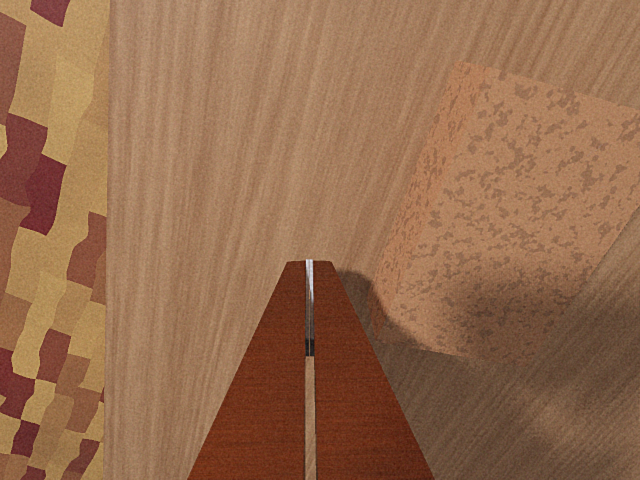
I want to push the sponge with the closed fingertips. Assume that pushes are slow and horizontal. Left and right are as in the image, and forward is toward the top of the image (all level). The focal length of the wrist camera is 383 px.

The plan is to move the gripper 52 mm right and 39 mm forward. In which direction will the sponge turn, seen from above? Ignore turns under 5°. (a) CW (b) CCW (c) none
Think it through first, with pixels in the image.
The push goes from (309, 267) to (465, 166).
In the image, it goes mostly right.
The center of mass is at (494, 230). Projected to the push's height, it's at (499, 235).
The push's line passes above the center of mass.
Pushing right, above the center of mass, turns it clockwise.
Answer: a

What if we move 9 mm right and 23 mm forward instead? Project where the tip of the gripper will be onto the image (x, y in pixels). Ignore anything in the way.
(334, 211)

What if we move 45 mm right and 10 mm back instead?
(424, 286)

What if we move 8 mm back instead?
(309, 285)
